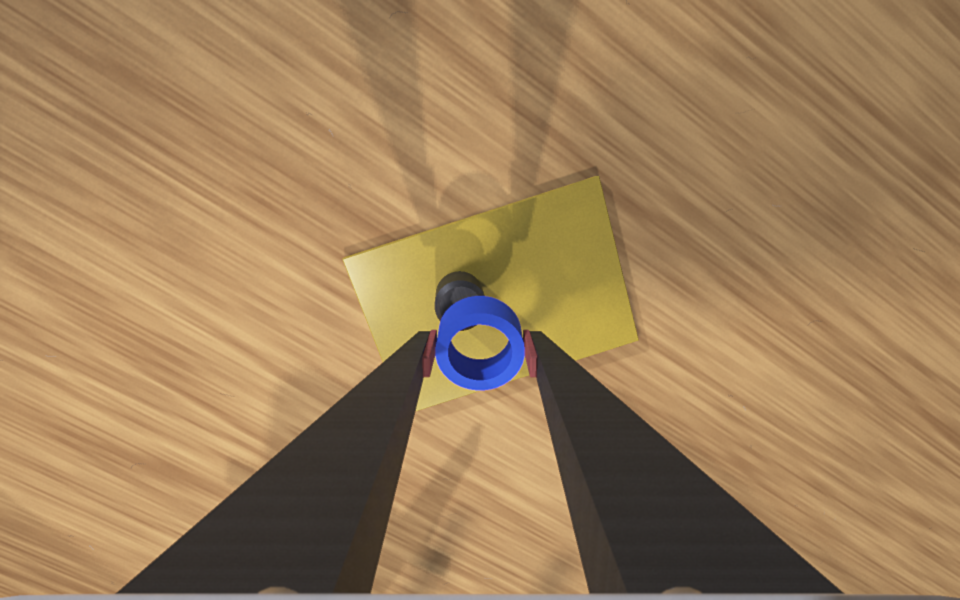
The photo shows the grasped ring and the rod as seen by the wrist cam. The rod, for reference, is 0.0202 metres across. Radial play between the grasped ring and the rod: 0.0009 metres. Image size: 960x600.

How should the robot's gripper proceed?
Swing the grasped ring's back end 4.9° right and 10.0° closer to the camera, pivoting on its leading end. Move the grasped ring 5.6 mm left and 8.3 mm closer to the camera. Then push it straight on.

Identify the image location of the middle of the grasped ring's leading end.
[479, 333]

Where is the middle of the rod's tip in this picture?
[460, 307]

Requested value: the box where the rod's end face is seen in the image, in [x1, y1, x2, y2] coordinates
[439, 286, 481, 327]

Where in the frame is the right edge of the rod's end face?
[481, 304]

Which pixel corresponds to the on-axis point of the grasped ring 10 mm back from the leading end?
[480, 347]

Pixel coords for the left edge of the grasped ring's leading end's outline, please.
[439, 338]

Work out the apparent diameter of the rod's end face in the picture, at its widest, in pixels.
42 px

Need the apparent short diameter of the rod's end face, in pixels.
41 px

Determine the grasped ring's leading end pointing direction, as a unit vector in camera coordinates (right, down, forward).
[0.00, -0.42, 0.91]

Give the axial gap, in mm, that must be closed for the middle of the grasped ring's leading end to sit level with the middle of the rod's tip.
Can't tell exactly from nearly end-on: probably 7 to 26 mm. A look from the side would settle it.

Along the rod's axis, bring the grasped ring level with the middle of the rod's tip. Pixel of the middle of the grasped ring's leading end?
[478, 325]
